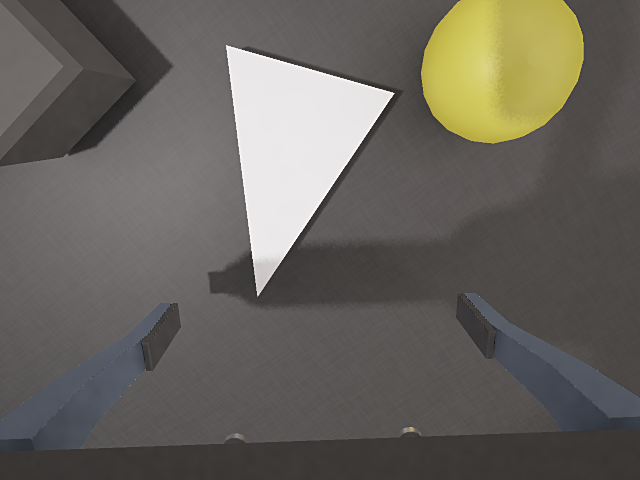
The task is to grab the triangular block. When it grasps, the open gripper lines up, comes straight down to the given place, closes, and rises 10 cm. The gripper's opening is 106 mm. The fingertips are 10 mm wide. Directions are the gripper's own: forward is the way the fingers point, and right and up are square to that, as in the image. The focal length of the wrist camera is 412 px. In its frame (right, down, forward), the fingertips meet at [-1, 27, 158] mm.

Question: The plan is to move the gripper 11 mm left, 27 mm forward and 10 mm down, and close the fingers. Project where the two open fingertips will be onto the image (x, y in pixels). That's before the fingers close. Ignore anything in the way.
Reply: [176, 308] and [410, 300]

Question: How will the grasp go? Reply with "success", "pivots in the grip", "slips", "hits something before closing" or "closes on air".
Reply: closes on air

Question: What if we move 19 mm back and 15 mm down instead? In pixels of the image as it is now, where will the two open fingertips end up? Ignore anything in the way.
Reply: [168, 377] and [471, 367]

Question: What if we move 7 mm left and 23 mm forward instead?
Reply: [179, 291] and [422, 283]

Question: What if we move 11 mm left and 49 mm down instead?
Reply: [167, 422] and [422, 413]
